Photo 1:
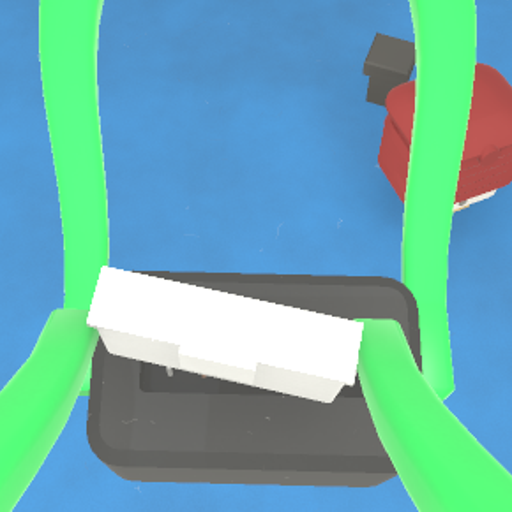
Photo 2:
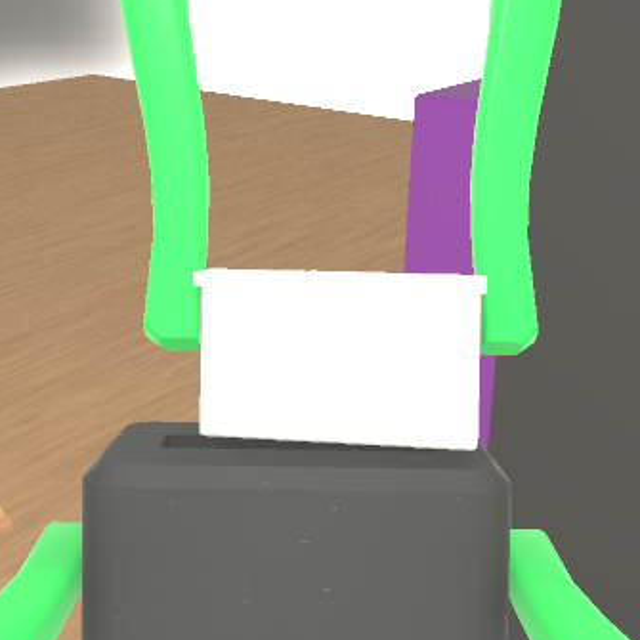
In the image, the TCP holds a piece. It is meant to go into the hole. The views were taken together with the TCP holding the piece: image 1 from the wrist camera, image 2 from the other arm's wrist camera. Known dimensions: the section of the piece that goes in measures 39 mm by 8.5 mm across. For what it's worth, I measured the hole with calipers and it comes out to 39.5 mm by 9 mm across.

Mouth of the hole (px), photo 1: [255, 367]
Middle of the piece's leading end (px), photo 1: [223, 353]
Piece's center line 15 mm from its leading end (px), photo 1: [224, 334]
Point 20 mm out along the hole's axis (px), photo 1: [260, 343]
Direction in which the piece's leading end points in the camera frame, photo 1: [-0.01, 0.45, 0.89]
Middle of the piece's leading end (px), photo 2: [338, 437]
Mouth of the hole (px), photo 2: [299, 442]
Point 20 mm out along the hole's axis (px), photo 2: [301, 304]
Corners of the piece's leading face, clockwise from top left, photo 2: [198, 436], [214, 424], [478, 438], [476, 451]
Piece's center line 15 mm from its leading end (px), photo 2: [340, 332]
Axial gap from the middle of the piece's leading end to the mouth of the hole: 1 mm
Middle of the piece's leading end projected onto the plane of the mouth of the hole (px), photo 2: [338, 446]
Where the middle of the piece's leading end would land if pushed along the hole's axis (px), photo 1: [223, 354]
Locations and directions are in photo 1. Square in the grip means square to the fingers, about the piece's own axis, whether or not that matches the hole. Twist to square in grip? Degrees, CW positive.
-11°
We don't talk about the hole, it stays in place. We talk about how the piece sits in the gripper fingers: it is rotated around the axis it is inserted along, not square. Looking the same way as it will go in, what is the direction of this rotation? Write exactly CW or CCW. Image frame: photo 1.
CW
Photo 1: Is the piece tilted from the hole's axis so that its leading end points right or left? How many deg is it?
0°
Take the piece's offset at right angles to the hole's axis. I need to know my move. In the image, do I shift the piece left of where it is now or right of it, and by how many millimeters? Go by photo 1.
Right of it, 6 mm
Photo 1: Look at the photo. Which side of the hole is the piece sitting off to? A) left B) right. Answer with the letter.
A
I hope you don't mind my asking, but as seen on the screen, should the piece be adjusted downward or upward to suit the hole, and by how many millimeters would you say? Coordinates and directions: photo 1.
Downward, 2 mm
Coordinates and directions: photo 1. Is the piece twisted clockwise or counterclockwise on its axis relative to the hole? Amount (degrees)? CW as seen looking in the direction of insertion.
Clockwise, 11°
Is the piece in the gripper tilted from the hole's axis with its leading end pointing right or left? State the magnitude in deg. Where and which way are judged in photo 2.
0°
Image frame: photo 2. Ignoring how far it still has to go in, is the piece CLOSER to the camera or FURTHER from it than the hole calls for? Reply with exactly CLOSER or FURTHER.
CLOSER
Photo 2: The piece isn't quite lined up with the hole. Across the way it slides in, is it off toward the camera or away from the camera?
toward
